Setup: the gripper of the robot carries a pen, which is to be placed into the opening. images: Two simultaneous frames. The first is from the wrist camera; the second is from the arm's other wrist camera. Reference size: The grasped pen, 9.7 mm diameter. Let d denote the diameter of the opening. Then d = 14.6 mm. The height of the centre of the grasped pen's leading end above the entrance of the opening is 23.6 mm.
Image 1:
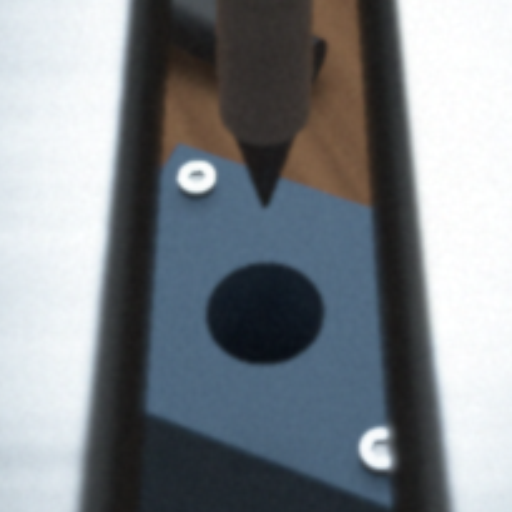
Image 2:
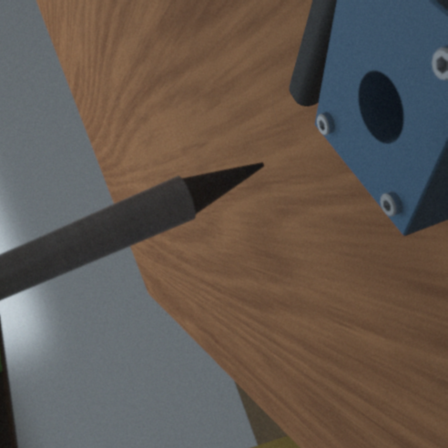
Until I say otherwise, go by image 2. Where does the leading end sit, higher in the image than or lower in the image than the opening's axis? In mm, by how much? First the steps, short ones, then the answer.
Leading end at (263, 164), opening at (379, 107)
Gap along the axis ≈ 23.6 mm
Pushed straight in, it lands at (387, 111)
Its miss has a component of 6.0 px toward the bottom of the picture
Scale that way ≈ 5.19 px/mm
Offset = 6.0 / 5.19 = 1.2 mm
Answer: 1.2 mm lower

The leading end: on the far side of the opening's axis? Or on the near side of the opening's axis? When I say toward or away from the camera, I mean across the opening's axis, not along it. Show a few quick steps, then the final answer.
Image 2: leading end at (263, 164), opening at (379, 107)
Image 1: leading end at (265, 204), opening at (265, 312)
Let g be the gap along the axis, d the offset away from image 2's camera, and s the offset downward in image 2
s ≈ 1.1 mm
In image 2 it looks 20.2 mm out along the axis: 0.89 g + 0.45 d = 20.2
In image 1 it looks 0.0 mm across the axis (right is positive): -0.48 d - 0.87 s = 0.0
Solving: g = 23.7 mm, d = -2.0 mm
Answer: near side
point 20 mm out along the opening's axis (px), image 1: (265, 207)
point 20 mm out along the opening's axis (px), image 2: (275, 152)
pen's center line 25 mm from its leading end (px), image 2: (143, 215)
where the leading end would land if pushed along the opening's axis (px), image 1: (265, 329)

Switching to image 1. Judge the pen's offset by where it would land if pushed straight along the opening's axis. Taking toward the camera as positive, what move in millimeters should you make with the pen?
-2.4 mm

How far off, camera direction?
2.4 mm too close to the camera.
